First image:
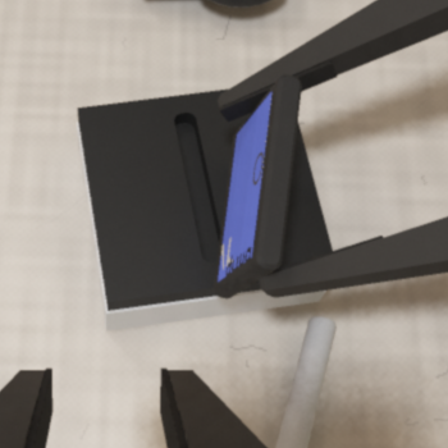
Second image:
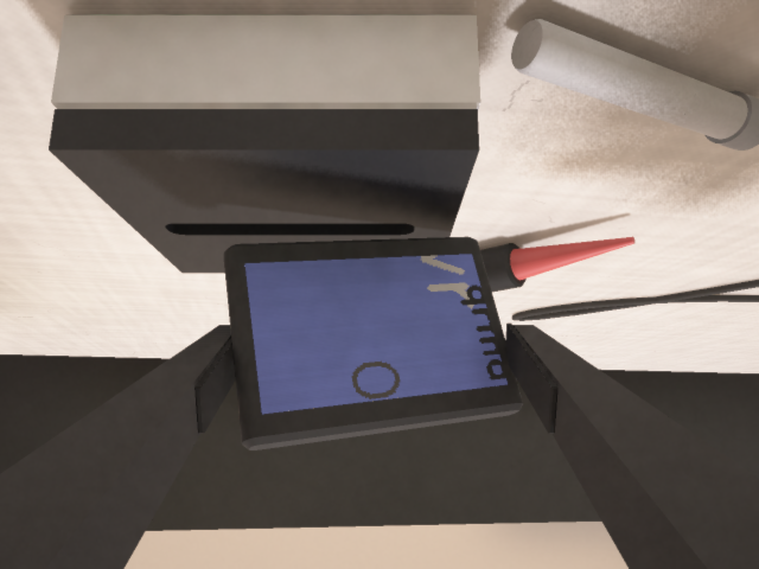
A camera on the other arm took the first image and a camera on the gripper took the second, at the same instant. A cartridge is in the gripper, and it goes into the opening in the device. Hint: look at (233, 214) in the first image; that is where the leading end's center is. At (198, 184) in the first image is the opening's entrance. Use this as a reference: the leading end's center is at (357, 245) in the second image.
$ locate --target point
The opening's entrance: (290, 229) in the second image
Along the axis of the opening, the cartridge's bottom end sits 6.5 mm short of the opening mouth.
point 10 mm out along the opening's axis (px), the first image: (202, 169)
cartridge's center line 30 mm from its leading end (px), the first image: (268, 180)
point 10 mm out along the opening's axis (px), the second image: (289, 271)
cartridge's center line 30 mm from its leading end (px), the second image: (383, 380)
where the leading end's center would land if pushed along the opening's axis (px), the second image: (357, 217)
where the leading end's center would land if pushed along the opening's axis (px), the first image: (230, 223)
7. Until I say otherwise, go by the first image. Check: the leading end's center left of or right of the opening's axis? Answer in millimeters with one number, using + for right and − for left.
13.2
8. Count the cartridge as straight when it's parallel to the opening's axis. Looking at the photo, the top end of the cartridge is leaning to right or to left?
right
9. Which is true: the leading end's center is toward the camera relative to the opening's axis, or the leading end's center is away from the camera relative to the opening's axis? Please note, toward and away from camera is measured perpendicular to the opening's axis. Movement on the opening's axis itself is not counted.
toward
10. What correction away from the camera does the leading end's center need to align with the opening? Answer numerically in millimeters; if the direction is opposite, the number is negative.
11.0
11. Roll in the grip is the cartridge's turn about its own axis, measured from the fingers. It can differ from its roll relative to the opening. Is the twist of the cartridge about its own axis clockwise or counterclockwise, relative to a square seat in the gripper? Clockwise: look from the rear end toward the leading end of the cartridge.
clockwise
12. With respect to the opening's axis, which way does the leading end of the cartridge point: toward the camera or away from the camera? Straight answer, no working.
away
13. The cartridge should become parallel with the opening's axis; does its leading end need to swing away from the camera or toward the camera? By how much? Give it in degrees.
toward, 6.3°
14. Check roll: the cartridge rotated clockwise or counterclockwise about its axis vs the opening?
clockwise
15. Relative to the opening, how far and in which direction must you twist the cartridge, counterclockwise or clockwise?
Twist it 16.5° counterclockwise.
